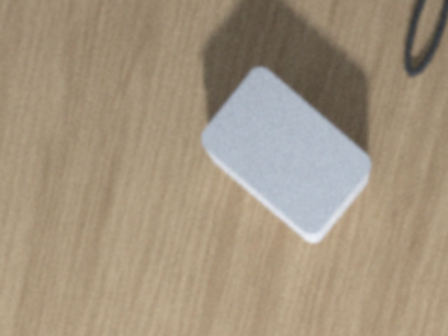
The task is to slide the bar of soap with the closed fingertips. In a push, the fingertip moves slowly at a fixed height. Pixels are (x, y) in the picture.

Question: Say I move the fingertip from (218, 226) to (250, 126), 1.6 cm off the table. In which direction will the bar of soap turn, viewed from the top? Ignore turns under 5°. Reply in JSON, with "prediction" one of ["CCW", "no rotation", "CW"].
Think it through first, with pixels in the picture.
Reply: In the picture, it goes mostly up.
The center of mass is at (287, 158).
The push's line passes left of the center of mass.
Pushing up, left of the center of mass, turns it clockwise.
Answer: {"prediction": "CW"}
